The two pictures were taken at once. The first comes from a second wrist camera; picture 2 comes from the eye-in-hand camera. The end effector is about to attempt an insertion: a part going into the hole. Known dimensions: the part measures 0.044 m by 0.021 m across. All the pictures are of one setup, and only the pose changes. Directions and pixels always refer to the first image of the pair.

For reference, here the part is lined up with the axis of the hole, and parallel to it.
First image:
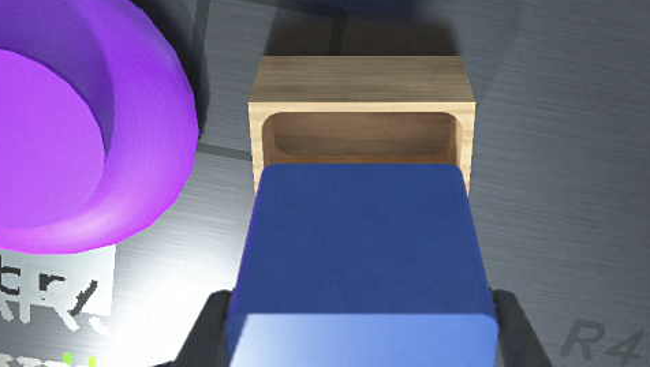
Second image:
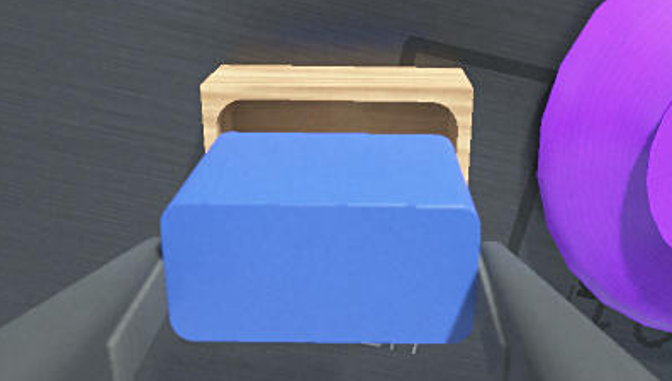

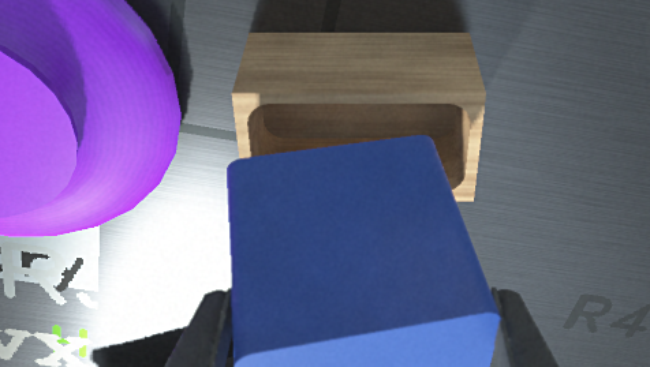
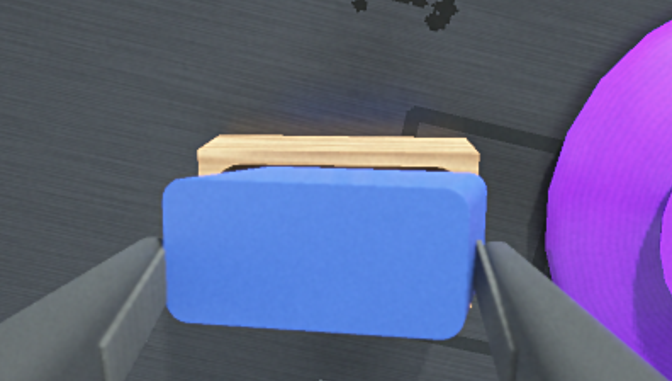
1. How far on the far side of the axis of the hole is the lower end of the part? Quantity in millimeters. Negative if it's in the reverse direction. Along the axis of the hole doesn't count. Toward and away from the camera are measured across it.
+2.8
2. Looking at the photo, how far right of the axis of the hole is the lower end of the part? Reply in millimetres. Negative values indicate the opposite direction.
-5.6
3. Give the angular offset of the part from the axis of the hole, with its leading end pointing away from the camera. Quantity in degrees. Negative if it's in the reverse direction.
-5.6
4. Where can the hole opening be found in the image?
[359, 150]

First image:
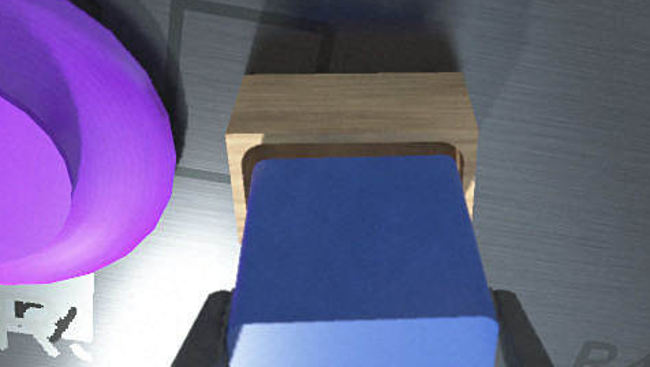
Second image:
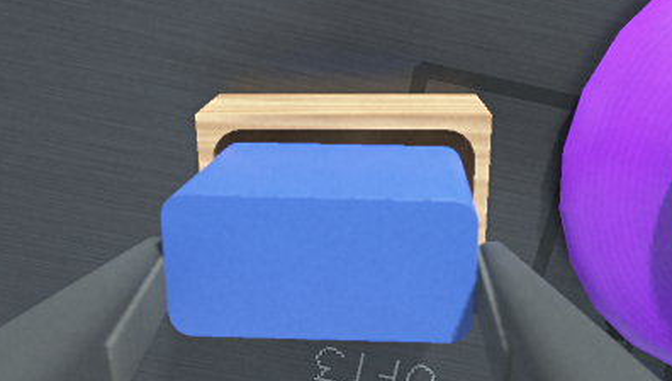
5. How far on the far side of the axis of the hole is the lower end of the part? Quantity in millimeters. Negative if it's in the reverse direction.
-0.2
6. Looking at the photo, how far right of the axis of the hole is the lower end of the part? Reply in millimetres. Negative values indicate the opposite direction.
+0.6
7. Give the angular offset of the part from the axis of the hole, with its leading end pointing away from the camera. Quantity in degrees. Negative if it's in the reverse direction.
-1.4
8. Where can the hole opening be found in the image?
[353, 190]

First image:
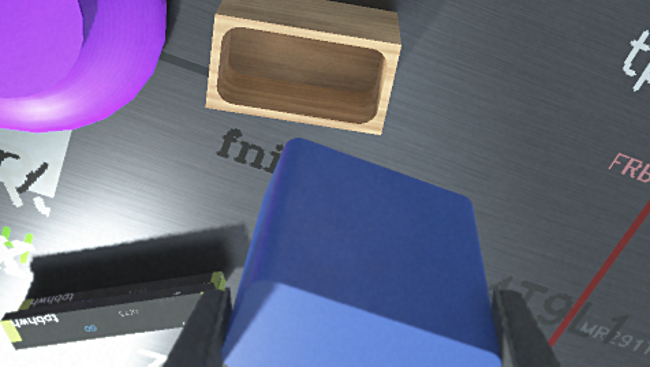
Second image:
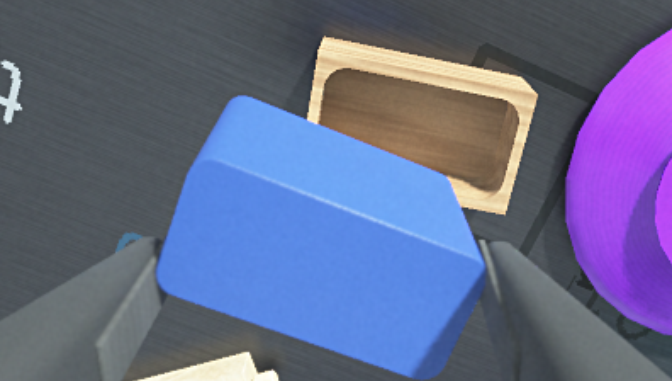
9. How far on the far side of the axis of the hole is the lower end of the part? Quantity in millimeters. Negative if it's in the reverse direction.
+1.3
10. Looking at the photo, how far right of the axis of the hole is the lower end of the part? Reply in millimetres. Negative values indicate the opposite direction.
+19.3
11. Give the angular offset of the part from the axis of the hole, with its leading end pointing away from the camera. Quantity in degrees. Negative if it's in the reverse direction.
+0.2
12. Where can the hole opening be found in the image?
[301, 77]

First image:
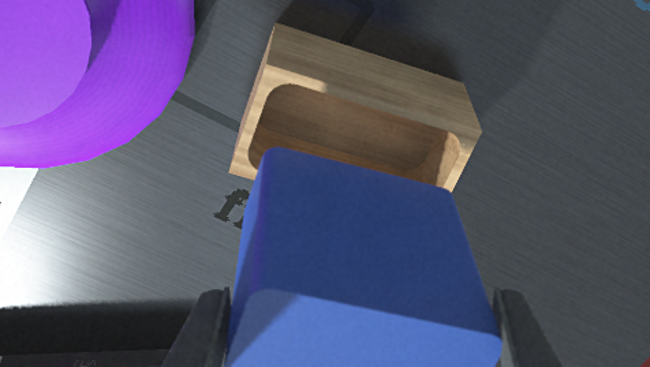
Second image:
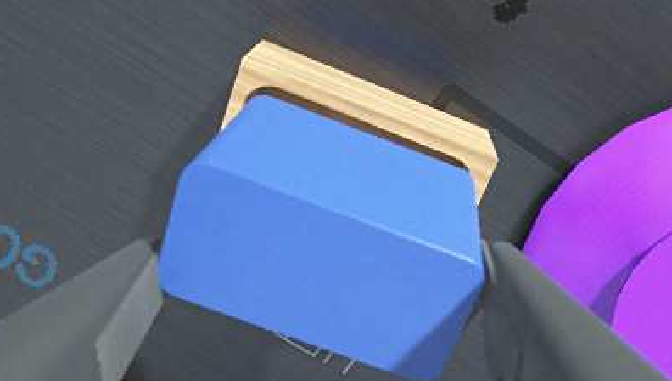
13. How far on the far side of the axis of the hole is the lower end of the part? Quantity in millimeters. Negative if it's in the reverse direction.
+4.0
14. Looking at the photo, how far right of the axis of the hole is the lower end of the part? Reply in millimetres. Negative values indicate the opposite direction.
-1.7
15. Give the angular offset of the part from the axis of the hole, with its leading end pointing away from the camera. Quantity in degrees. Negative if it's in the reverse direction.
+0.8
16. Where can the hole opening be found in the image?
[354, 152]
